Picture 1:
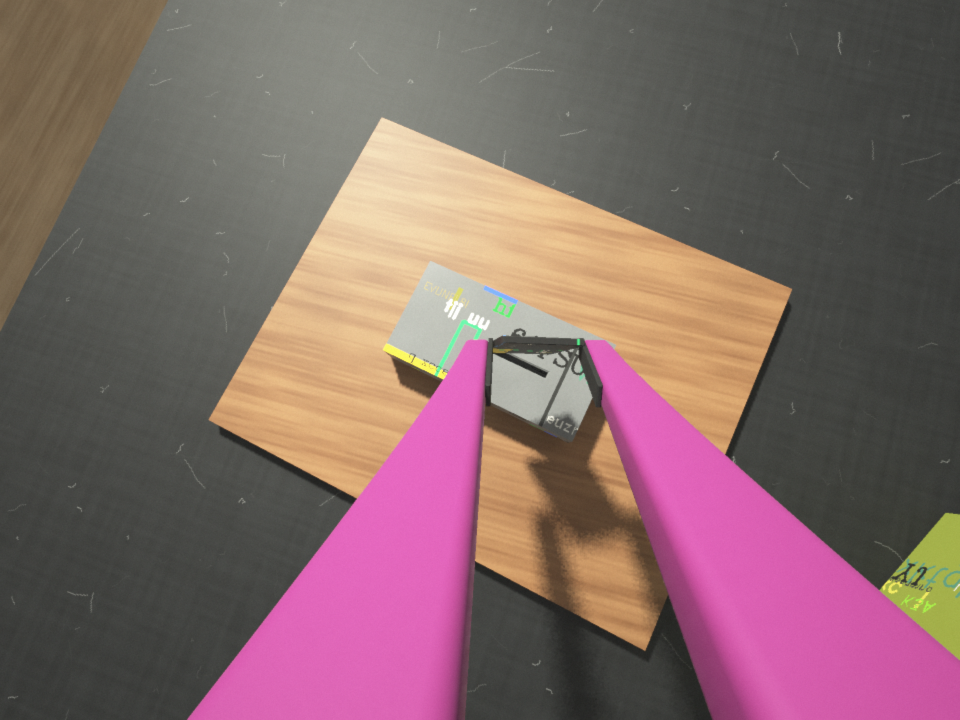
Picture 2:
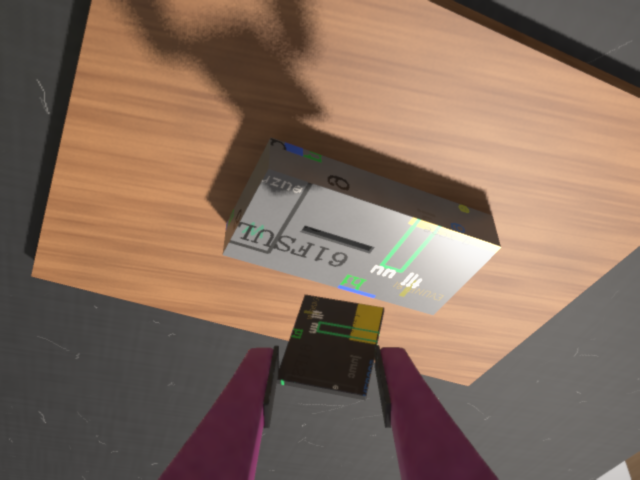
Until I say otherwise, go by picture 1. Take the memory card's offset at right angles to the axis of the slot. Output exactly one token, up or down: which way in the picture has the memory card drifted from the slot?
down
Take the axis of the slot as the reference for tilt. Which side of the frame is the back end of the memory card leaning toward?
Right
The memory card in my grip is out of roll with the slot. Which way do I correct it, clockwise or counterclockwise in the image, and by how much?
Clockwise, by 26°.
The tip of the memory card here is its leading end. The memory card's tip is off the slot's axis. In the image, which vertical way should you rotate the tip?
Down
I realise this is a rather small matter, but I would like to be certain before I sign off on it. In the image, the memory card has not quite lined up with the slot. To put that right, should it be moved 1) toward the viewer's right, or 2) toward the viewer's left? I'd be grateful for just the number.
1
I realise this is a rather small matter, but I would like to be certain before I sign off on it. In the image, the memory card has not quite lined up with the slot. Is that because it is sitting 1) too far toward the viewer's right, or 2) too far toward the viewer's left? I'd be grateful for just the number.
2
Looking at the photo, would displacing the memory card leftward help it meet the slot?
No
